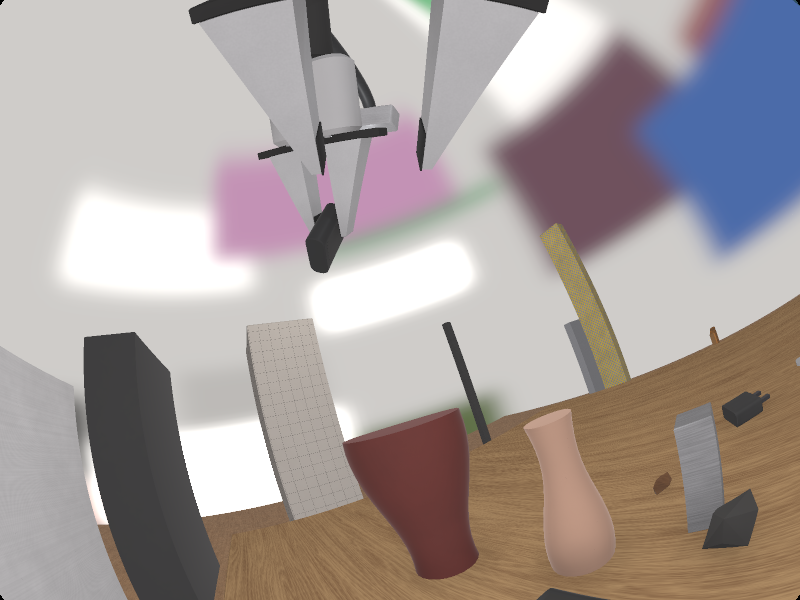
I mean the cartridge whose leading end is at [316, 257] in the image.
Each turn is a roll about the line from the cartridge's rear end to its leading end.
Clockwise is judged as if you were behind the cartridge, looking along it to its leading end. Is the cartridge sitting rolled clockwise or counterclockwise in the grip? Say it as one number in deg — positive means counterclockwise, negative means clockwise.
17
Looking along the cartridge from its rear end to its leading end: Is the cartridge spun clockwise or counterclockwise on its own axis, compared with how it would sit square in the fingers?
counterclockwise
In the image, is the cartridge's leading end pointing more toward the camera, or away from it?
toward
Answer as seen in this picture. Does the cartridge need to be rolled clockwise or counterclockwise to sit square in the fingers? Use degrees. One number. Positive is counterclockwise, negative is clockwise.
17
